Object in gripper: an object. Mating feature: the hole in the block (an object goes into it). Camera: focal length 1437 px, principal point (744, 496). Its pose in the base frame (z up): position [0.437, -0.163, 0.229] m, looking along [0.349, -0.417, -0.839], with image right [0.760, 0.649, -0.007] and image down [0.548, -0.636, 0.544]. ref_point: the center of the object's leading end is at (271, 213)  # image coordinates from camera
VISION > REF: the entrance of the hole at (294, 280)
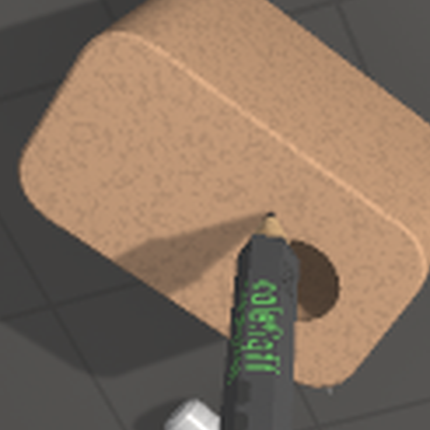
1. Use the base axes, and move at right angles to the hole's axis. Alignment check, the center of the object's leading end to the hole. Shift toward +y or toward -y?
-y
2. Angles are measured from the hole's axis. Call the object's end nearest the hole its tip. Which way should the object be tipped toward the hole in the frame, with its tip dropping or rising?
dropping
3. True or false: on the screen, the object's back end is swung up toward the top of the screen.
False
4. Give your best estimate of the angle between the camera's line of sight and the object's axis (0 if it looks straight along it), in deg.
28
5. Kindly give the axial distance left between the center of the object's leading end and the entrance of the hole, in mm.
0
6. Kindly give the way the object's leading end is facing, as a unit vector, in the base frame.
[-0.24, -0.05, -0.97]
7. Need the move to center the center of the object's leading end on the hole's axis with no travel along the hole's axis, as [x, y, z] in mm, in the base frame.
[7.9, -7.1, 0.0]
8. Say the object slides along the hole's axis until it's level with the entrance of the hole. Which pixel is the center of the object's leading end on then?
(272, 212)
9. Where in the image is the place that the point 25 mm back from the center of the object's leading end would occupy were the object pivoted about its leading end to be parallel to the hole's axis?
(215, 287)
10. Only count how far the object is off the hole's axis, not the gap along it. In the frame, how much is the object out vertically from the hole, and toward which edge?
11 mm, toward the top edge
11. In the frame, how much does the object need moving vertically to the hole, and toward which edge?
11 mm, toward the bottom edge
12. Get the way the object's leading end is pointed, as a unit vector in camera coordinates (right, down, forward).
[-0.21, -0.63, 0.75]
